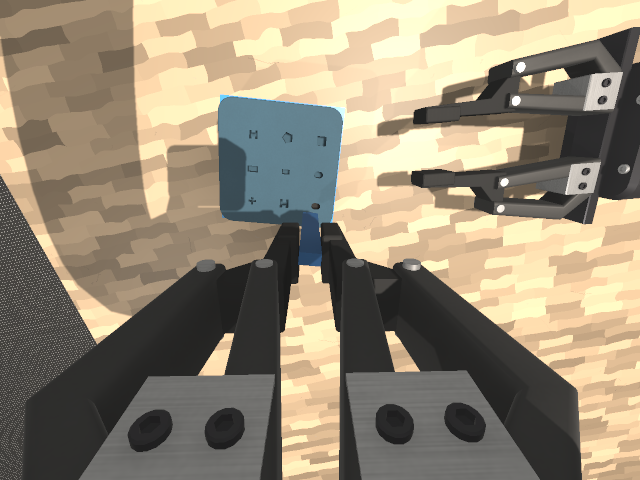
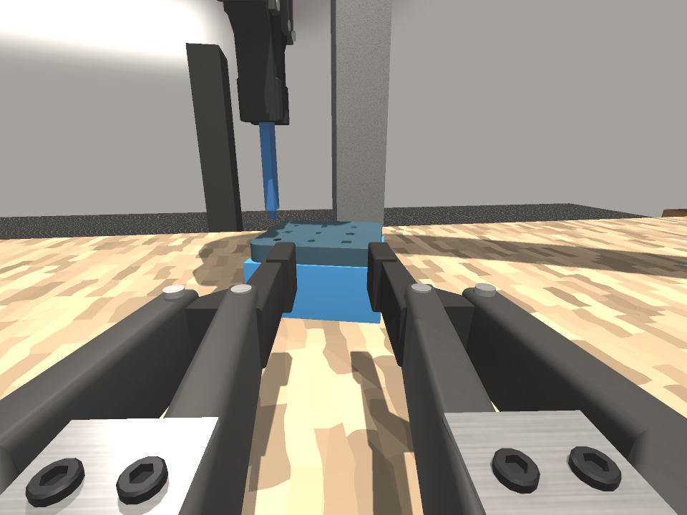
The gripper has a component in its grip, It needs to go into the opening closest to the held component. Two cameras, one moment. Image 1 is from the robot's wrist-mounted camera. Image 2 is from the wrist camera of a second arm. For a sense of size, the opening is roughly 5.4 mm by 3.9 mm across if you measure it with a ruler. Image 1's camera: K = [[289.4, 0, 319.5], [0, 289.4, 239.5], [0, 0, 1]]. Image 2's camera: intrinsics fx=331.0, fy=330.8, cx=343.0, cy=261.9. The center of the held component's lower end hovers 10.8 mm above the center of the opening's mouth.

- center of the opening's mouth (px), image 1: [315, 206]
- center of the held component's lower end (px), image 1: [309, 214]
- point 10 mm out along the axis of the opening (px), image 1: [316, 210]
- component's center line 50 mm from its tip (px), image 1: [309, 245]
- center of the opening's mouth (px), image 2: [277, 239]
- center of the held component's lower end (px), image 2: [273, 218]
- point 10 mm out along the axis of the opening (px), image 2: [276, 221]
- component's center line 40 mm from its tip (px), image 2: [268, 140]
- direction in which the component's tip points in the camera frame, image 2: [0.00, 0.95, 0.31]
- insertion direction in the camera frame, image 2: [0.00, 0.95, 0.31]
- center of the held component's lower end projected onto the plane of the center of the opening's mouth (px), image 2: [274, 238]
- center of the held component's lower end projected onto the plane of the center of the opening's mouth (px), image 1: [309, 210]
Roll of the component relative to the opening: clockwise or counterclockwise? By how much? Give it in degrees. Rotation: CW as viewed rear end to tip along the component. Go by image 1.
Unclear from this view: probably between 16.0° clockwise and 14.0° counterclockwise. A closer look or another angle would help.
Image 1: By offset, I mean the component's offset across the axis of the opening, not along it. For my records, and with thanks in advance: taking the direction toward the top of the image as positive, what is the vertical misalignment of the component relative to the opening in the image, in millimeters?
-2.5 mm
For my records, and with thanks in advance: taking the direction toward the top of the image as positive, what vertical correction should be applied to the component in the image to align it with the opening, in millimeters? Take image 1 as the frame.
+2.5 mm
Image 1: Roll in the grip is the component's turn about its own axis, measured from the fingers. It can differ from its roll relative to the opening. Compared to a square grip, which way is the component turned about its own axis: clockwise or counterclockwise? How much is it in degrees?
Hard to tell from this view: somewhere between 27.0° clockwise and 3.0° counterclockwise. A closer look or another angle would help.
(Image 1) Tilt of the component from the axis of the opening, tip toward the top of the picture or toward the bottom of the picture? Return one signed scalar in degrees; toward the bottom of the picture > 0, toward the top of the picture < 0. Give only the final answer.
0.0
